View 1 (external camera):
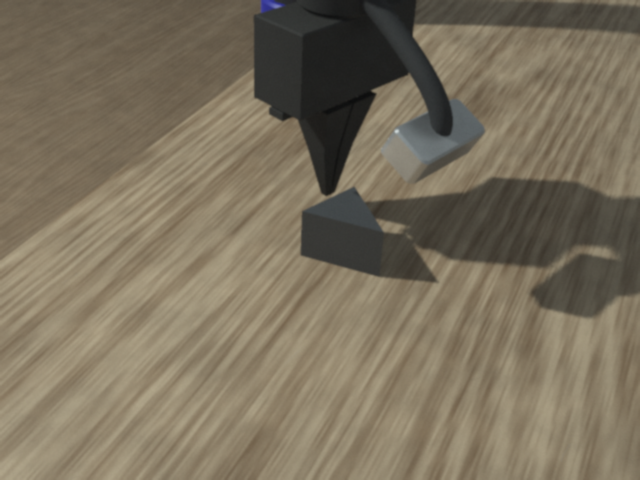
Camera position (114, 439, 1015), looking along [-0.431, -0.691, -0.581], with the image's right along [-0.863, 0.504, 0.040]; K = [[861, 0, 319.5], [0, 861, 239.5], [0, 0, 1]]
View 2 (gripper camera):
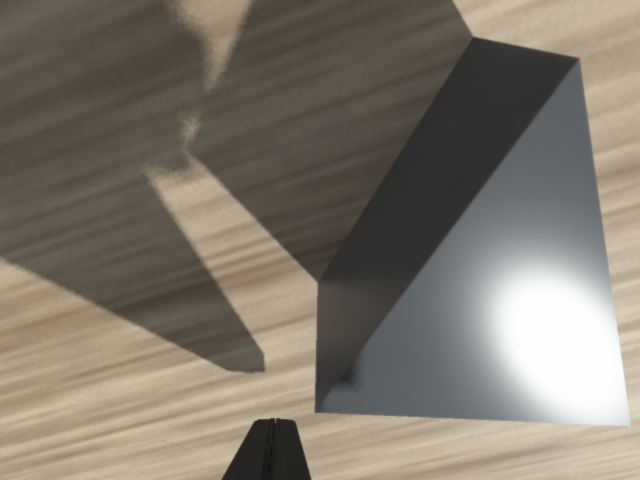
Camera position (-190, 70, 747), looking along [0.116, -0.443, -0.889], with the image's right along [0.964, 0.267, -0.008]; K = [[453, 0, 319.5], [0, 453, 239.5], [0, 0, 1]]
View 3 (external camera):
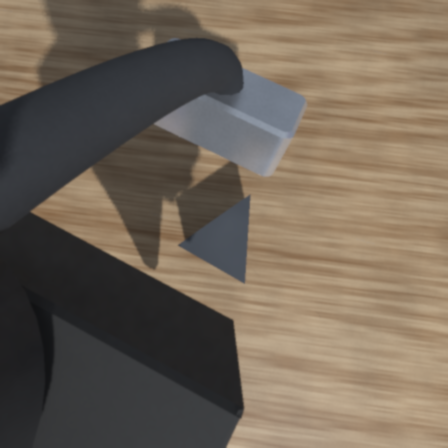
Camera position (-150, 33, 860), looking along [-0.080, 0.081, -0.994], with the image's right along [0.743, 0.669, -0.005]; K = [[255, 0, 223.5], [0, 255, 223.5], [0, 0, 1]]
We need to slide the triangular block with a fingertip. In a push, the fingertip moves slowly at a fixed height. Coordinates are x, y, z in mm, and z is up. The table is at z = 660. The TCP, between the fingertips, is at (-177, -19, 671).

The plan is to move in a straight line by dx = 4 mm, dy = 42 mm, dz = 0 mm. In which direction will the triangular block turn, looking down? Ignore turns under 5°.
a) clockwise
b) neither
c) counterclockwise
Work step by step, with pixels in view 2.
The push goes from (275, 425) to (344, 286).
In view 2, it goes mostly up.
The center of mass is at (463, 262). Projected to the push's height, it's at (452, 242).
The push's line passes left of the center of mass.
Pushing up, left of the center of mass, turns it clockwise.
Answer: a
